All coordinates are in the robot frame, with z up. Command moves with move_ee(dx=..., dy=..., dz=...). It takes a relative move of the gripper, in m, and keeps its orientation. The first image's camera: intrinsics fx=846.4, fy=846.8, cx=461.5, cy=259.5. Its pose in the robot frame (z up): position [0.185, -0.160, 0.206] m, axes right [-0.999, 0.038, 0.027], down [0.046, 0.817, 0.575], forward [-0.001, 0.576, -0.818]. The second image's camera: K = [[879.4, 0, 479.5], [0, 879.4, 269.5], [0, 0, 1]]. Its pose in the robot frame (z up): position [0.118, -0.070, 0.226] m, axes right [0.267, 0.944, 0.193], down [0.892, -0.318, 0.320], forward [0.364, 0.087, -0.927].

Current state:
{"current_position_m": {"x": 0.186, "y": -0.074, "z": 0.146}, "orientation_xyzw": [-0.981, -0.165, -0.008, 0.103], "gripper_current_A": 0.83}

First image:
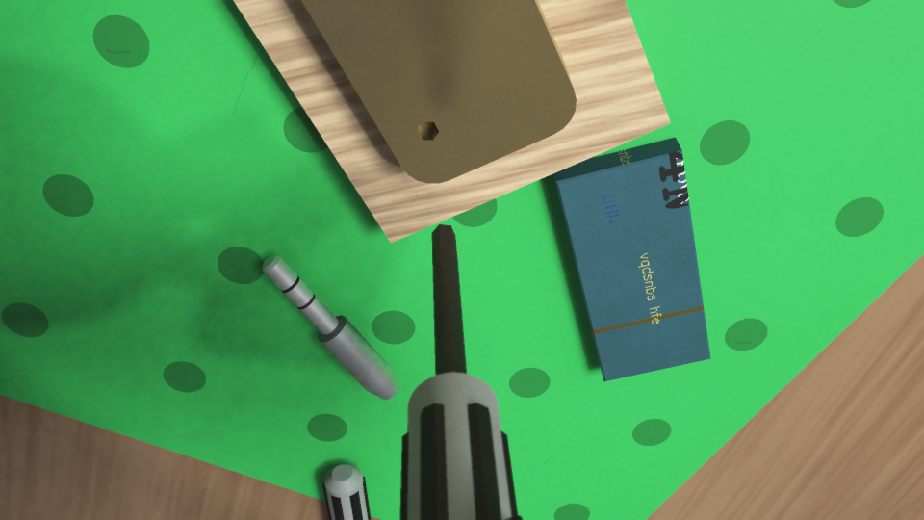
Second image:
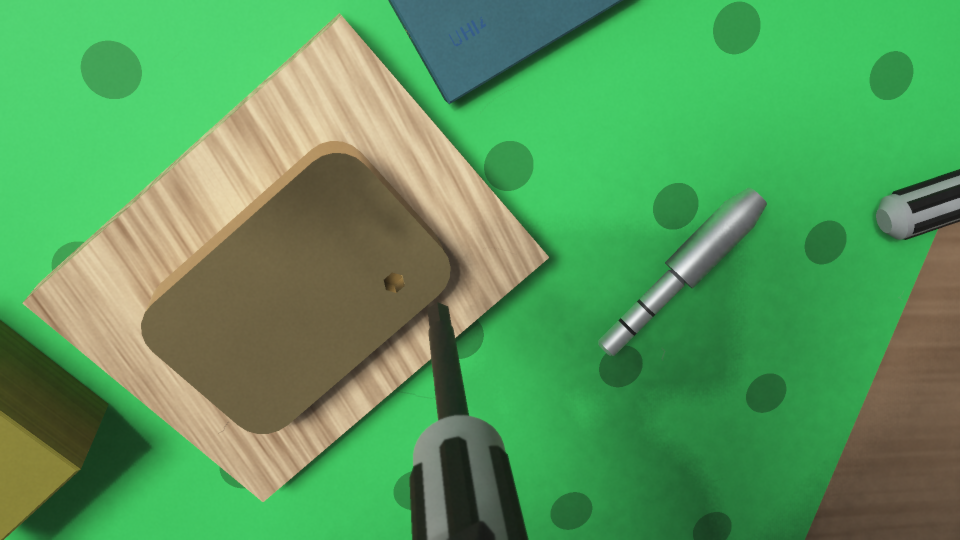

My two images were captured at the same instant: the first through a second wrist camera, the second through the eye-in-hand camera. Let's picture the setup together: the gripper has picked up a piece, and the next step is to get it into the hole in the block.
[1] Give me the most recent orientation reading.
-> [-0.981, -0.165, -0.008, 0.103]
